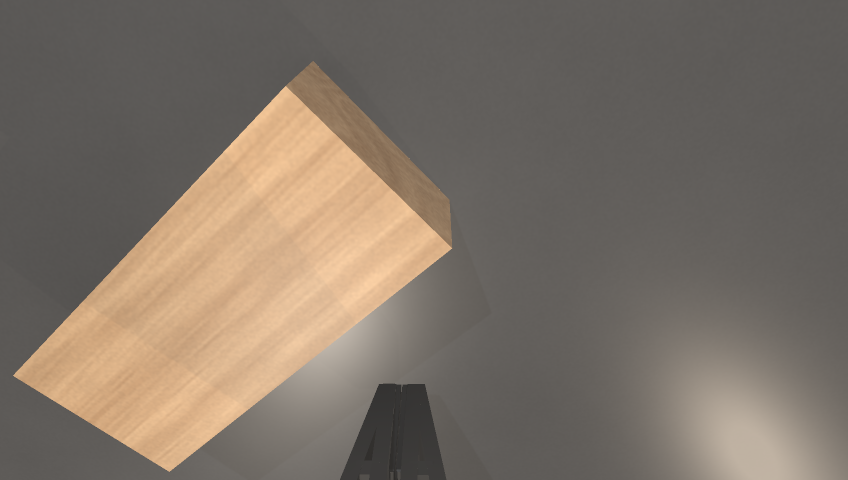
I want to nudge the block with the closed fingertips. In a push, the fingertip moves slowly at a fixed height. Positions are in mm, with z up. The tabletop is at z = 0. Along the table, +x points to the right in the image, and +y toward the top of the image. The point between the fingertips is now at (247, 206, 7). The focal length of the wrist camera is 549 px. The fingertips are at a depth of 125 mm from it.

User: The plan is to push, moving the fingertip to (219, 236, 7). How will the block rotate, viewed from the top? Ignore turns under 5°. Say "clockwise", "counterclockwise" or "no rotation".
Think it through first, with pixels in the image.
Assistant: The push goes from (403, 410) to (260, 297).
In the image, it goes mostly left.
The center of mass is at (234, 286). Projected to the push's height, it's at (238, 278).
The push's line passes through the center of mass.
Pushing left, through the center of mass, slides it with almost no turn.
Answer: no rotation
